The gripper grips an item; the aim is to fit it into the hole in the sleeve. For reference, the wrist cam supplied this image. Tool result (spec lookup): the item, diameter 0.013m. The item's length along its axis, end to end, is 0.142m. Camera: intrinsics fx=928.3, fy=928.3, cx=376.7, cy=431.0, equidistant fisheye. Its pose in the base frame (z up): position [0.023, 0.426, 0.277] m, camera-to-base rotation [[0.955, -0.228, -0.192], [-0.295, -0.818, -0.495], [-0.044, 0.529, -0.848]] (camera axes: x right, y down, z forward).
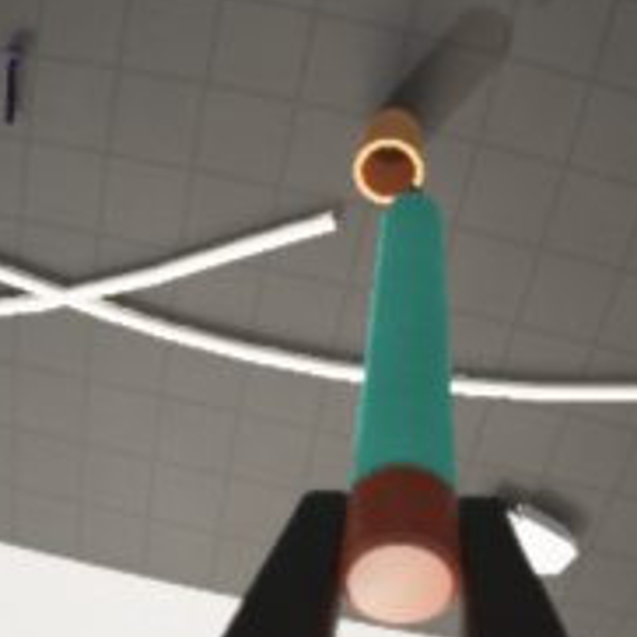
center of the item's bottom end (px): [413, 185]
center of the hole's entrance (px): [388, 171]
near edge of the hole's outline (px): [390, 145]
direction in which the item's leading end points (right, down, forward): [0.04, -0.53, 0.85]
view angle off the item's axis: 17°
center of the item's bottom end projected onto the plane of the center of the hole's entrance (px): [414, 172]

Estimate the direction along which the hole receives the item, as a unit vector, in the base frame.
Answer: [0.00, 0.00, -1.00]

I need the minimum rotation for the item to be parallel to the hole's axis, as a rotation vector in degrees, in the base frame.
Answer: [0, 0, 0]

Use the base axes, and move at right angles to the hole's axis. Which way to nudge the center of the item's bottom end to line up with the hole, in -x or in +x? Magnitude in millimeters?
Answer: 6.1 mm -x

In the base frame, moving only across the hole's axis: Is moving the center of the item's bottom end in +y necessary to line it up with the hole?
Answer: yes

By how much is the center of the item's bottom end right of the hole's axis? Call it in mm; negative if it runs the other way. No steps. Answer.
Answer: 6.4

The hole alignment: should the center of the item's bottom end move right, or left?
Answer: left
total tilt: 0°
